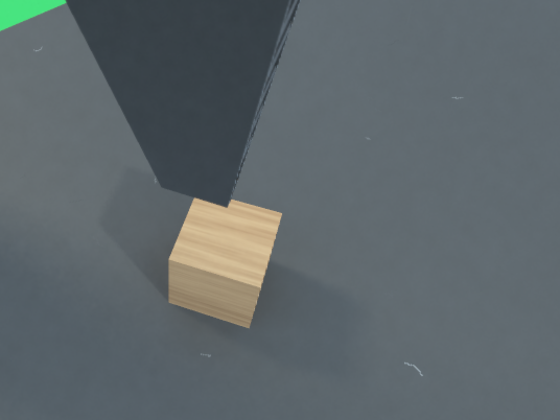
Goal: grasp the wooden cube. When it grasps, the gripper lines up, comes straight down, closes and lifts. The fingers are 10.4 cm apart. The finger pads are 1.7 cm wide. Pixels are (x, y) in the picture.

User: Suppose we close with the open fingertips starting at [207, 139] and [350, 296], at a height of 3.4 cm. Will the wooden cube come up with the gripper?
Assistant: No.
